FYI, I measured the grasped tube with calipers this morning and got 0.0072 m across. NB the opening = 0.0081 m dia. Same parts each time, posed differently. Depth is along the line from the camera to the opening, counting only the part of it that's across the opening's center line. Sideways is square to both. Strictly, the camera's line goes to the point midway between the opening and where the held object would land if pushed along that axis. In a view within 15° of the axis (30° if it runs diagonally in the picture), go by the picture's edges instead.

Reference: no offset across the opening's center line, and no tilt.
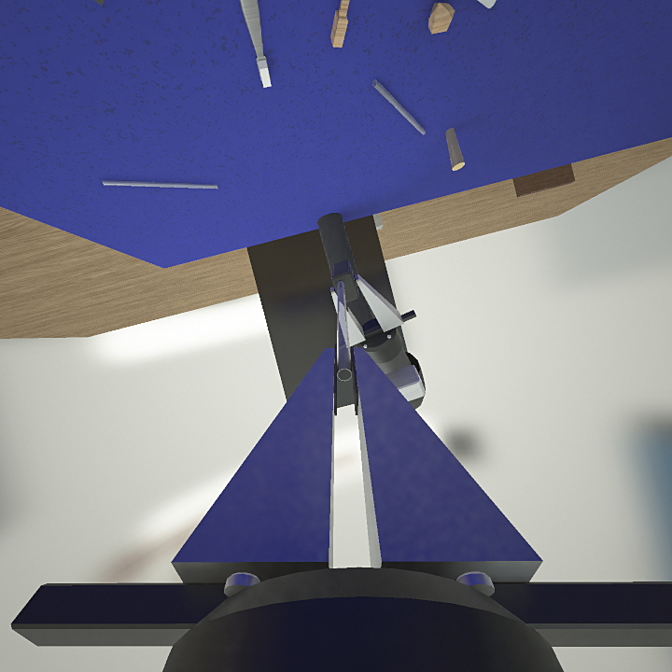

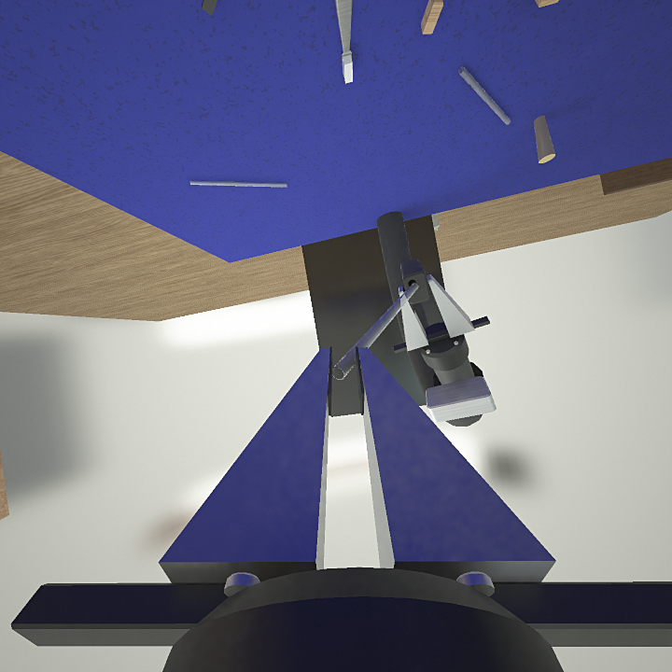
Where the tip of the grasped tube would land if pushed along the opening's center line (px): (414,285)

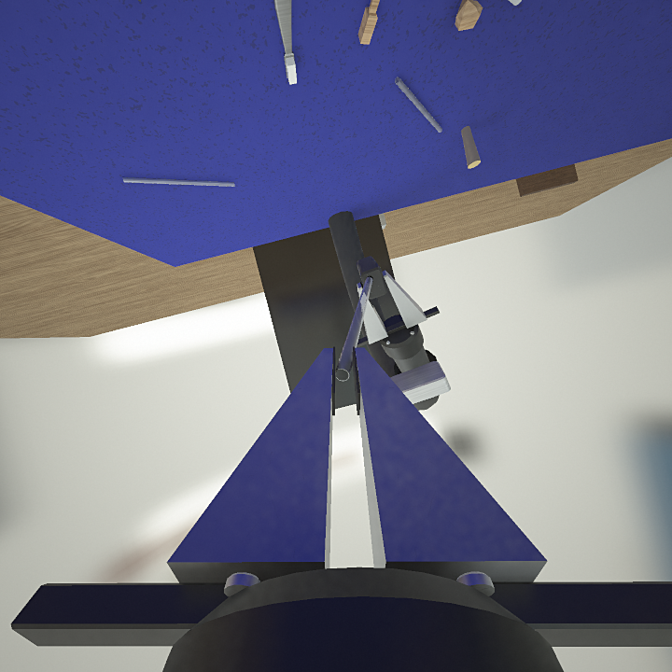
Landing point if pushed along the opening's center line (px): (368,278)

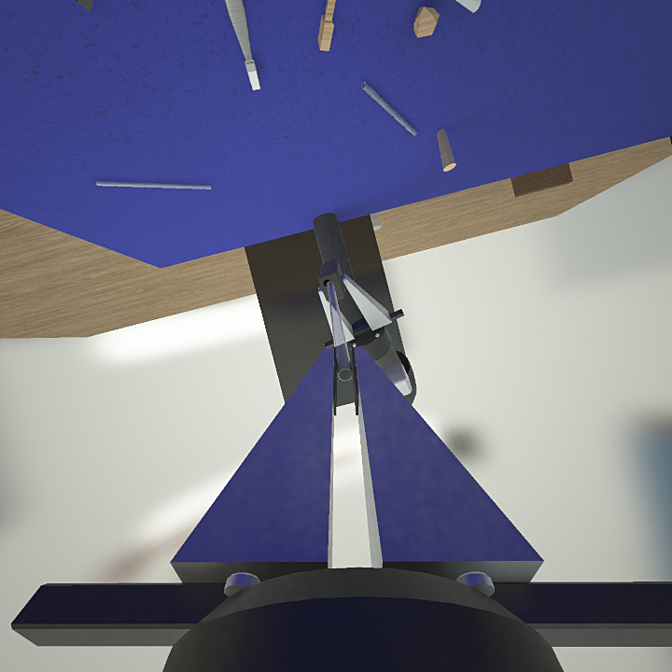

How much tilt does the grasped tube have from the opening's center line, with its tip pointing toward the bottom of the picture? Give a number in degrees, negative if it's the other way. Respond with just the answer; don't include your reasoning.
0
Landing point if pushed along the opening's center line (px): (330,283)

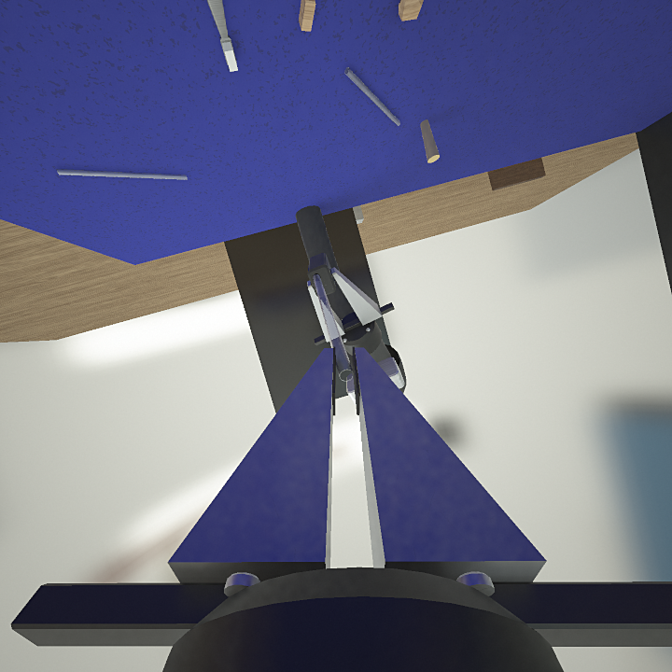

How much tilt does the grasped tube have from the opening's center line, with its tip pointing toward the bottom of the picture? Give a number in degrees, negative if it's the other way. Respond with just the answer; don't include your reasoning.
-2
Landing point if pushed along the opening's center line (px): (316,277)

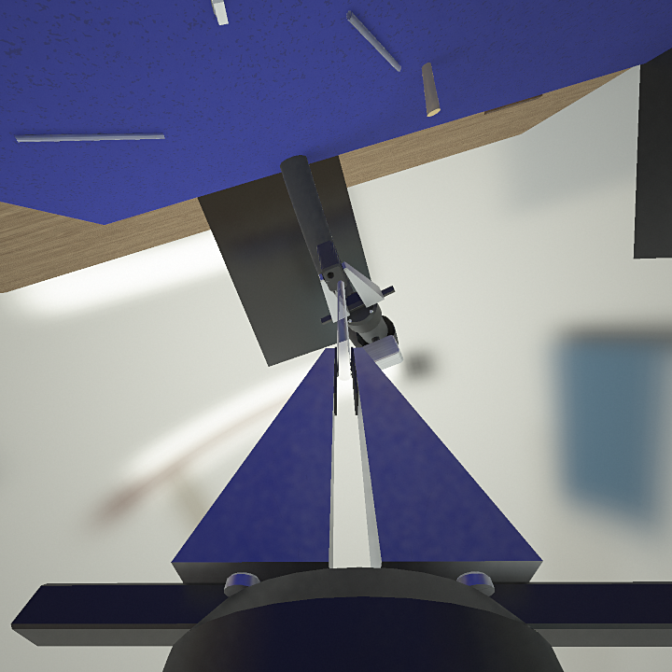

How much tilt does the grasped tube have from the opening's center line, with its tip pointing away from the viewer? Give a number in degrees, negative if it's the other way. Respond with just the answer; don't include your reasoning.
16
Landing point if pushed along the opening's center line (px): (337,273)
